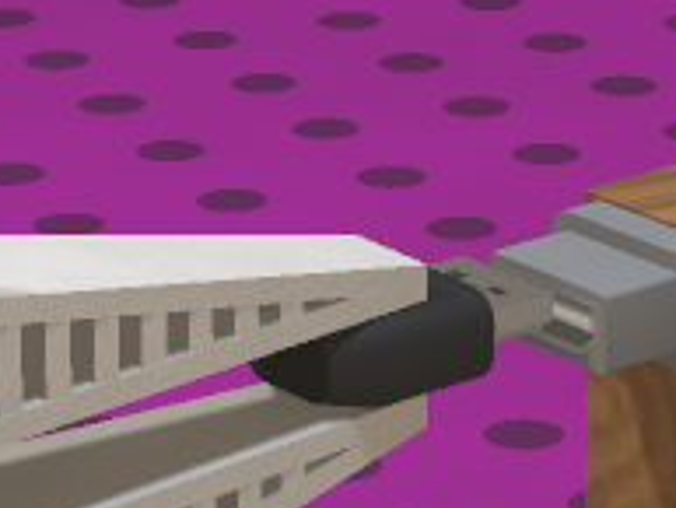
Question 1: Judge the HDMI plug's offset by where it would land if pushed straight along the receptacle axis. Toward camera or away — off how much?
2.7 mm away from the camera.

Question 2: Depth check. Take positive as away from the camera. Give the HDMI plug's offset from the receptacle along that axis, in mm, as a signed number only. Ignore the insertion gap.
+2.7

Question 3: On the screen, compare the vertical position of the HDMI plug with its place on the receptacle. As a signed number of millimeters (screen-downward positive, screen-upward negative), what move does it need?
+2.8 mm
